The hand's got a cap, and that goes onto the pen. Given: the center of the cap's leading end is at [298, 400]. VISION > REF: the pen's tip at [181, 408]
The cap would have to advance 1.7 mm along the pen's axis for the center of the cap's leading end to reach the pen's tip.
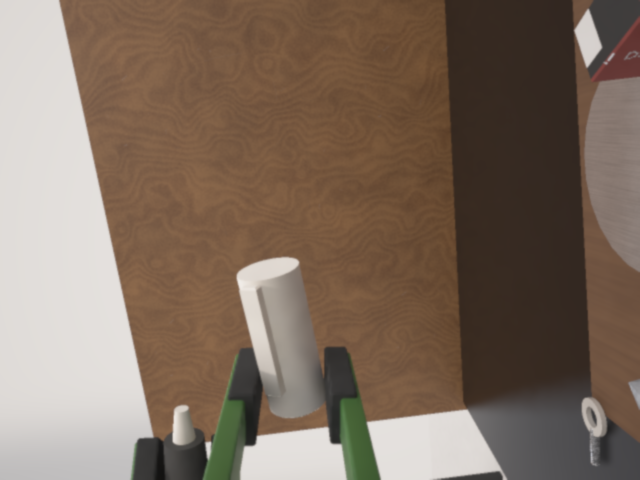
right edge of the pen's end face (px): [188, 408]
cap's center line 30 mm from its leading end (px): [275, 302]
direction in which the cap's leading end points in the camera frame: [0.19, 0.94, 0.27]
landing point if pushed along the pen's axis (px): [298, 406]
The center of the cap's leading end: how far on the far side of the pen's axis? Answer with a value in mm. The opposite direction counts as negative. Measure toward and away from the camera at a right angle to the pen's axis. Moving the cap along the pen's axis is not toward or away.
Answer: -6.2
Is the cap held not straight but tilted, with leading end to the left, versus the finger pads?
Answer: no
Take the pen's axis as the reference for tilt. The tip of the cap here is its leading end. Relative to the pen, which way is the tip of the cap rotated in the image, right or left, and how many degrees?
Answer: Right, 10 degrees
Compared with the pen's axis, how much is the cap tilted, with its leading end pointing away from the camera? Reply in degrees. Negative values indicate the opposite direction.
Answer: 2
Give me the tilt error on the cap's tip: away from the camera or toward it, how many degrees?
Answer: Away from the camera, 2°
